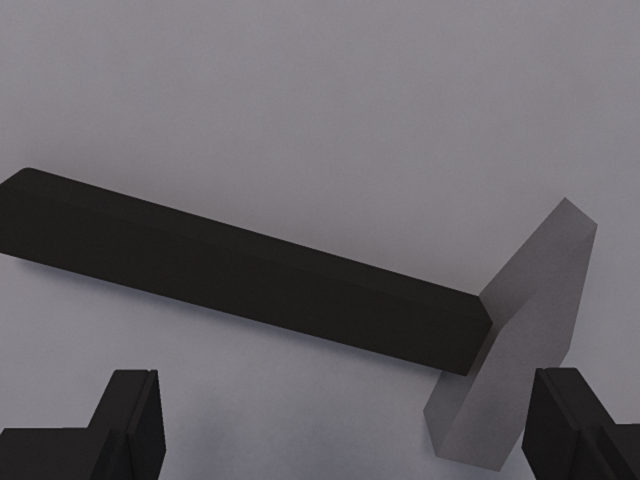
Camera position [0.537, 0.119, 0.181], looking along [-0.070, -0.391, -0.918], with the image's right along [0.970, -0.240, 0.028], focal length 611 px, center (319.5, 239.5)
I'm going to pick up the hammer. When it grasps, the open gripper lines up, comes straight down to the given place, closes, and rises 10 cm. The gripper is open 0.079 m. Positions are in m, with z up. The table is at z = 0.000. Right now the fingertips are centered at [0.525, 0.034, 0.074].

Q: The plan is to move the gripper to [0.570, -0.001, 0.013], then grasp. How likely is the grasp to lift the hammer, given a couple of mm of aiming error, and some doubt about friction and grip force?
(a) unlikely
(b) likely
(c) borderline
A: a

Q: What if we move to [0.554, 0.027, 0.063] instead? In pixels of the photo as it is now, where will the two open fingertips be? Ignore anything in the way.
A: [299, 377] and [635, 375]

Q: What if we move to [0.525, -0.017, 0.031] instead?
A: [247, 446] and [498, 444]
